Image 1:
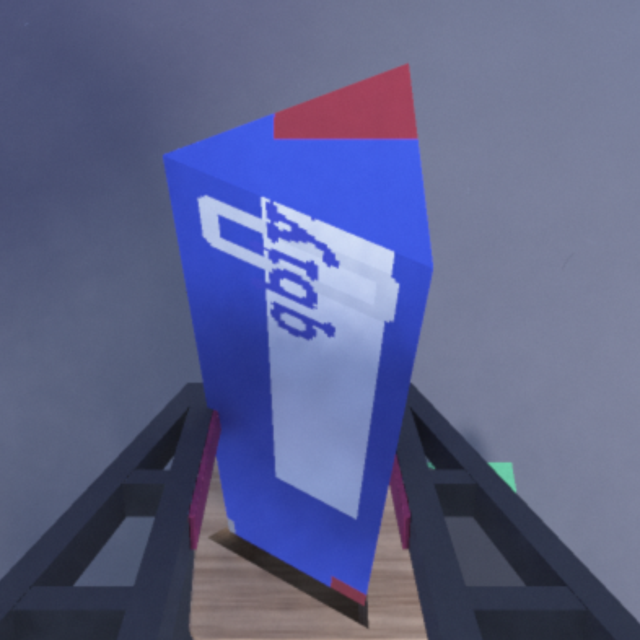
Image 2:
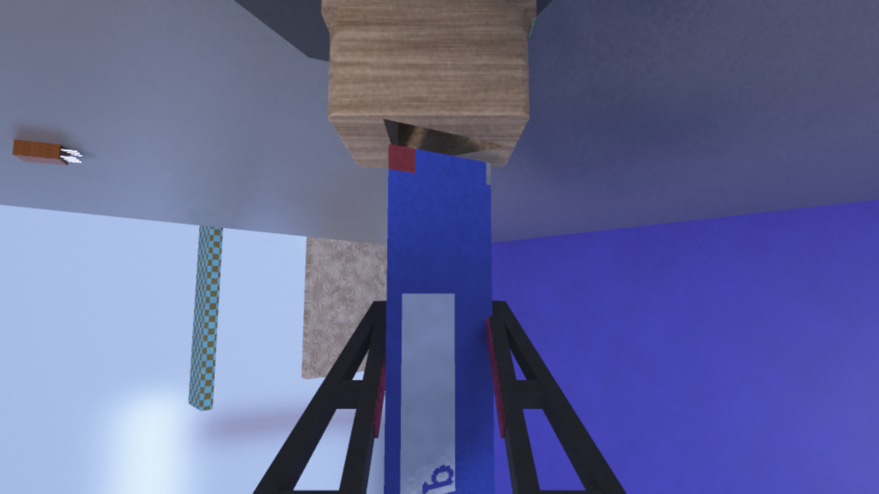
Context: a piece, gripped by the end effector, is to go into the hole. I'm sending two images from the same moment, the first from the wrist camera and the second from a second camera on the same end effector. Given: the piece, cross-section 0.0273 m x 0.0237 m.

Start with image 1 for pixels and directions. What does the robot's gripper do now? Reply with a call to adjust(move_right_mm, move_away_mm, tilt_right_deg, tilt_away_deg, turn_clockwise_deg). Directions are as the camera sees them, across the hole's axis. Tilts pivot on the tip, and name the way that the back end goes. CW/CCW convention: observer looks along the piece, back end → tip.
adjust(-0.9, 0.5, 0, 0, 0)
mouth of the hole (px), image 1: (312, 537)
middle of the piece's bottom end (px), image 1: (317, 530)
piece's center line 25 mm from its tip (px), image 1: (319, 466)
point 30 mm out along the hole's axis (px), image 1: (314, 462)
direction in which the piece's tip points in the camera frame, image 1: [0.00, 0.56, 0.83]
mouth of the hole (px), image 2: (430, 145)
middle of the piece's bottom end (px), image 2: (426, 162)
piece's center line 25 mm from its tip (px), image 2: (426, 263)
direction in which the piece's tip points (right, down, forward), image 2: [0.00, -0.99, 0.11]
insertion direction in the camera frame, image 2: [0.00, -0.99, 0.11]
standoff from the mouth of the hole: 4.6 mm
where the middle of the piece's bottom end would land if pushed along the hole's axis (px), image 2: (426, 145)
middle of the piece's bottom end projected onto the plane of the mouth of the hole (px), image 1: (316, 540)
